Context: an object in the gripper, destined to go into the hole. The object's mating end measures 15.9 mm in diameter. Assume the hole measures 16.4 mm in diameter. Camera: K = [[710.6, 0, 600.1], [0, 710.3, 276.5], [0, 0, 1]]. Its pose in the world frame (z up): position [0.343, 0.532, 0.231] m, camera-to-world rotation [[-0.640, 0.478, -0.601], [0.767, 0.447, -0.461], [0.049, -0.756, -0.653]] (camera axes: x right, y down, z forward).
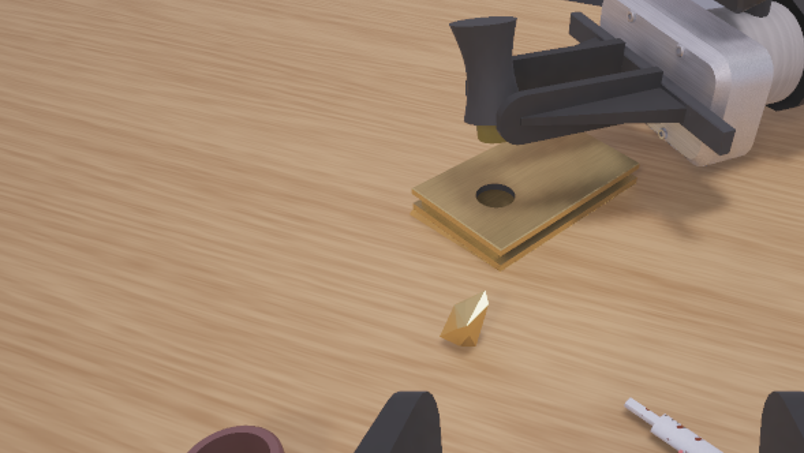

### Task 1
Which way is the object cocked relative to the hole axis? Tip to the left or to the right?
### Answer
right

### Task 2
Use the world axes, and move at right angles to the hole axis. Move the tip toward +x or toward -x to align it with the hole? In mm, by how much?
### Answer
1 mm -x
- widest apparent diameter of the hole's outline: 40 px
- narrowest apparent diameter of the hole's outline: 24 px
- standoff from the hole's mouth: 30 mm

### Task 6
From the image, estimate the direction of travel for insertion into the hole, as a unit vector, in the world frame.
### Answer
[0.00, -0.08, -1.00]
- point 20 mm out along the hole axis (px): x=496, y=155
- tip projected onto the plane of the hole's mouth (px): x=498, y=198
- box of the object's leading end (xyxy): [479, 132, 518, 143]

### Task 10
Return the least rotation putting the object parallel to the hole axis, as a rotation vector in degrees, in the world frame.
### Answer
[-18, 6, -1]
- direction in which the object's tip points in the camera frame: [0.07, 0.89, 0.45]

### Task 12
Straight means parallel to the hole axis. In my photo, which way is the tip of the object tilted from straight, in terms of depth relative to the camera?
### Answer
Toward the camera
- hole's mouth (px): x=495, y=195
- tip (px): x=498, y=137

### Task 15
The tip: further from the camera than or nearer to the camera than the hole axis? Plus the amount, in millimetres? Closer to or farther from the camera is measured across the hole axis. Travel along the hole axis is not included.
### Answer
2 mm nearer

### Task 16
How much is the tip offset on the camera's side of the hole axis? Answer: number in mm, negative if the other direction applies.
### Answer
+2
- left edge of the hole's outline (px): x=475, y=194

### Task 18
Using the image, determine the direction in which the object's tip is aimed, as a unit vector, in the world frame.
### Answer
[0.11, 0.24, -0.97]
